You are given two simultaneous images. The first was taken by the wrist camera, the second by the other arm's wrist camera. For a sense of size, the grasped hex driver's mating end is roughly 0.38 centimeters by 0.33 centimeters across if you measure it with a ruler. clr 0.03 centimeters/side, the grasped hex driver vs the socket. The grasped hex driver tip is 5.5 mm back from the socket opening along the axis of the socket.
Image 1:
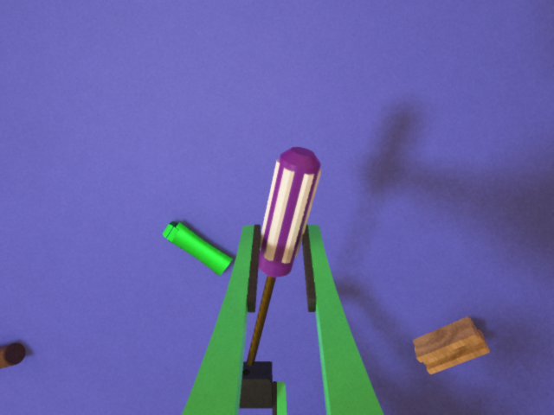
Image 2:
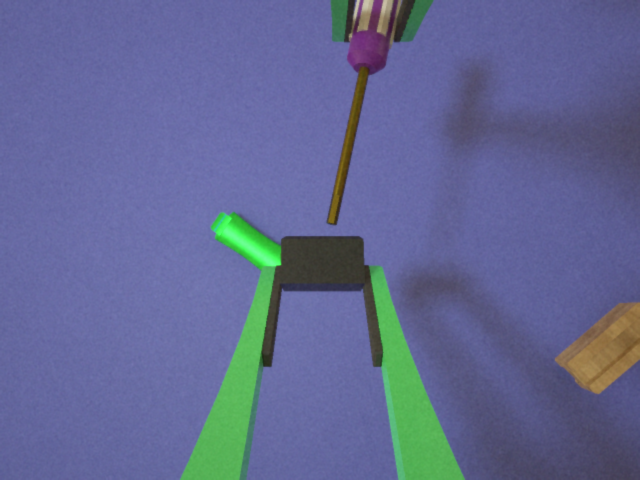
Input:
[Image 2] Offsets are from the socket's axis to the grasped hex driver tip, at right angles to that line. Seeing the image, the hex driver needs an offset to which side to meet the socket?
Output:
The left
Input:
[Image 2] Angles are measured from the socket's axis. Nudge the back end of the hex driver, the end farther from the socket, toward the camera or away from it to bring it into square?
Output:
Away from it
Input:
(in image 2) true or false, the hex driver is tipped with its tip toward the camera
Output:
false
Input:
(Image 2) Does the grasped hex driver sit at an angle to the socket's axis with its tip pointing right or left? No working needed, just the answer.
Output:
left
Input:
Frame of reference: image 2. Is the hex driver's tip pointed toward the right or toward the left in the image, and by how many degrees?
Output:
Toward the left, 12°
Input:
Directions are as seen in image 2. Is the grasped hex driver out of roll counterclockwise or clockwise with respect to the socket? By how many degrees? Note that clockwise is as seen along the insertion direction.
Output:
Hard to tell from this view: somewhere between 6° clockwise and 34° counterclockwise. A closer look or another angle would help.
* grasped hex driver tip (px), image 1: (250,363)
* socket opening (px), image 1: (246,372)
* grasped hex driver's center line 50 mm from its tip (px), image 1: (269,283)
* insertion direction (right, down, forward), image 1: [0.01, 0.95, 0.30]
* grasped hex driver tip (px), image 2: (331,224)
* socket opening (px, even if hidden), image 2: (325,239)
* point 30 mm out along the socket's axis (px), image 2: (324,159)
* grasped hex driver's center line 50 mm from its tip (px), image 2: (360,86)
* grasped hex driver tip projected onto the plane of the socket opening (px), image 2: (331,239)
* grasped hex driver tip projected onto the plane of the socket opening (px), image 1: (250,372)
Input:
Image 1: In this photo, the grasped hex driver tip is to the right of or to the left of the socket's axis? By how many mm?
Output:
right, 2.2 mm
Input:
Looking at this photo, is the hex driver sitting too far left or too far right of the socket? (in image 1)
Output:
It's sitting too far right.
